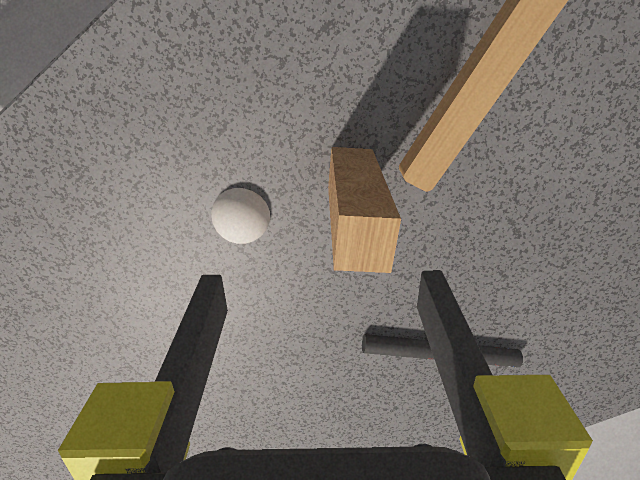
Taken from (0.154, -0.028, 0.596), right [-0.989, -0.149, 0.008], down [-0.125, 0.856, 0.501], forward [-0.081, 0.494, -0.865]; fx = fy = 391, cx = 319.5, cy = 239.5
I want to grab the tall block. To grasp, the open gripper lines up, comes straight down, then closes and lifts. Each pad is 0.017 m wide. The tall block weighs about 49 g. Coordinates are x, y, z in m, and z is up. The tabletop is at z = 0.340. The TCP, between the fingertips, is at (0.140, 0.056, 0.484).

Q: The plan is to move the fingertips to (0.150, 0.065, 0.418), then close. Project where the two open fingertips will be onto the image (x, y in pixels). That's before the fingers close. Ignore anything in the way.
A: (229, 224) and (364, 222)

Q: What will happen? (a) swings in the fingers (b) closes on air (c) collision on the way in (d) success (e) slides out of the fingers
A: c
